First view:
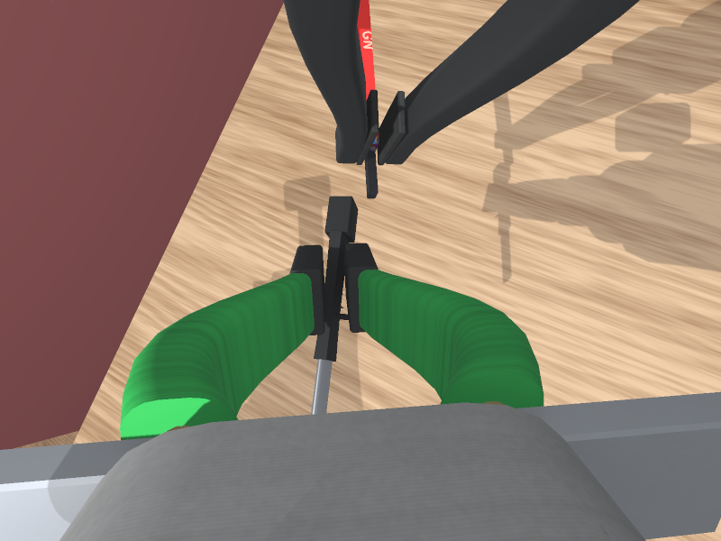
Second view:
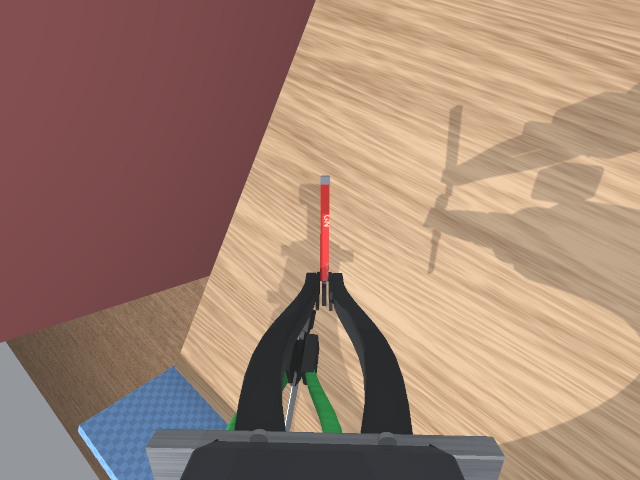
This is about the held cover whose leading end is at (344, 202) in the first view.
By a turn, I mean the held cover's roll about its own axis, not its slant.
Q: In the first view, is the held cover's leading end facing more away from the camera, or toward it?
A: away
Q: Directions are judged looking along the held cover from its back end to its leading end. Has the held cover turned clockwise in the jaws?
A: no
